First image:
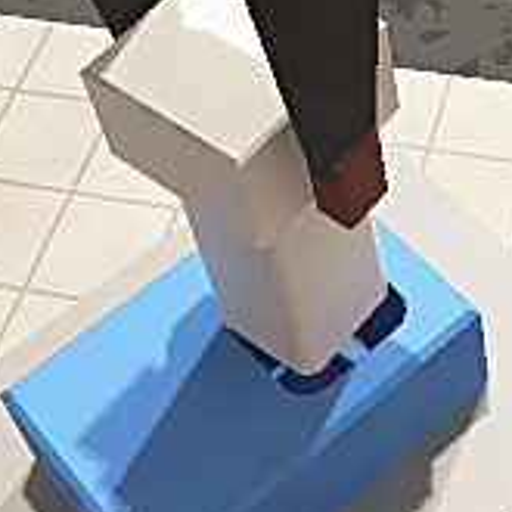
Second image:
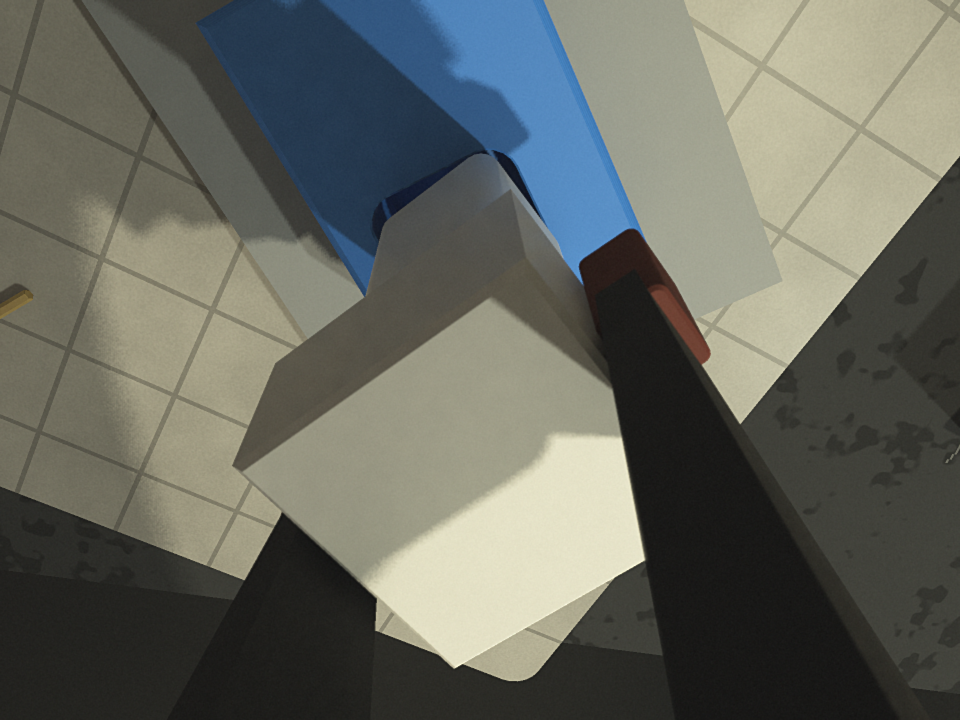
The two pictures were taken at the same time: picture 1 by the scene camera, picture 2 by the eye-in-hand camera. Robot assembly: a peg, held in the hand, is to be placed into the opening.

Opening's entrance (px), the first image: (314, 311)
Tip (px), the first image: (304, 301)
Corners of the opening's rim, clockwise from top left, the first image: (213, 311), (326, 224), (417, 310), (302, 406)
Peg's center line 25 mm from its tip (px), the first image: (287, 240)
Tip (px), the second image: (471, 242)
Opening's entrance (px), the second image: (467, 244)
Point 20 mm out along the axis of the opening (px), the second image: (466, 278)
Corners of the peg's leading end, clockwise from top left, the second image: (373, 230), (485, 144), (567, 254), (458, 331)
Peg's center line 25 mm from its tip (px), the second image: (473, 286)
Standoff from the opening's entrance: 3.6 mm
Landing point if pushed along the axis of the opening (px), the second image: (471, 237)
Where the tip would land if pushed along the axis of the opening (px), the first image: (307, 309)

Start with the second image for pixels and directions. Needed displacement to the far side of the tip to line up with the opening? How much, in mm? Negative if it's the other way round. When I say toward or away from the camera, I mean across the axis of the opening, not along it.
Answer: 1.7

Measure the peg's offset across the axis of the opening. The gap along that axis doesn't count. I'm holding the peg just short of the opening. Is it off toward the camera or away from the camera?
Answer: It's off toward the camera.

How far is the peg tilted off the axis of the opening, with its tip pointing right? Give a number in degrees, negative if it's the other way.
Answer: -1

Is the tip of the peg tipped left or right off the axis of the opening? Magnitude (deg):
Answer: Left, 1°

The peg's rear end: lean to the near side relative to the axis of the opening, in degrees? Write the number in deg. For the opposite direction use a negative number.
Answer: 0

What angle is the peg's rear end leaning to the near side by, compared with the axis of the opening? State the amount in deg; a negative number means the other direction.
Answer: 0

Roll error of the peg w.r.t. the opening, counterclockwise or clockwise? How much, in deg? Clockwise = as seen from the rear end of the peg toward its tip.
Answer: Counterclockwise, 10°

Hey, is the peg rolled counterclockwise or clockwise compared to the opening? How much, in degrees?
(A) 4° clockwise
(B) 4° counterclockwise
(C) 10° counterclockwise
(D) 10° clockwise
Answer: C

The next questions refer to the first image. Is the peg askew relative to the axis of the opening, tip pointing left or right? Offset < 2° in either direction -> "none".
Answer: none
